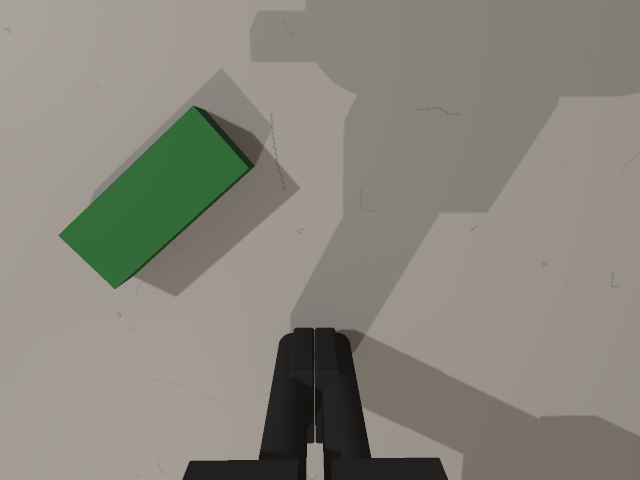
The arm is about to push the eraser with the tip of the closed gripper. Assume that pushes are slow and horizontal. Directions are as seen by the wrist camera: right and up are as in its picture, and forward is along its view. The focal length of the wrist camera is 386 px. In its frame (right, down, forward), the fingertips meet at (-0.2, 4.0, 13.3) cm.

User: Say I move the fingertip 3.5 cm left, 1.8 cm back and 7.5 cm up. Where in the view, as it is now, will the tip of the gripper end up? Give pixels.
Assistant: (195, 122)

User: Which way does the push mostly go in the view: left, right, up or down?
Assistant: up

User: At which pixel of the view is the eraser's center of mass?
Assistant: (160, 199)

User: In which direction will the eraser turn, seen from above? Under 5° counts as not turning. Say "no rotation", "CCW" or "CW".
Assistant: CCW

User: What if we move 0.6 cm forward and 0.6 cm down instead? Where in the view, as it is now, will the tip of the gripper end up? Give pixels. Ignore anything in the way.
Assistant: (314, 367)

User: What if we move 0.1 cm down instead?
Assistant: (314, 360)
